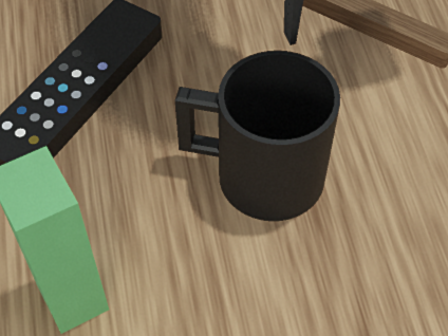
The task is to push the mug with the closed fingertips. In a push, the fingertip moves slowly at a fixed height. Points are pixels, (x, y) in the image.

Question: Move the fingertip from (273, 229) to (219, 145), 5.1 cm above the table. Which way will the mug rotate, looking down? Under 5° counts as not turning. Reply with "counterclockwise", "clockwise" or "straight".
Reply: clockwise

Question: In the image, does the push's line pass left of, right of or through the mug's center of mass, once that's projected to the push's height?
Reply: Left of it

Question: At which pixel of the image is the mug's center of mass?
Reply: (265, 142)

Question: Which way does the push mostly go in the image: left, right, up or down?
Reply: up
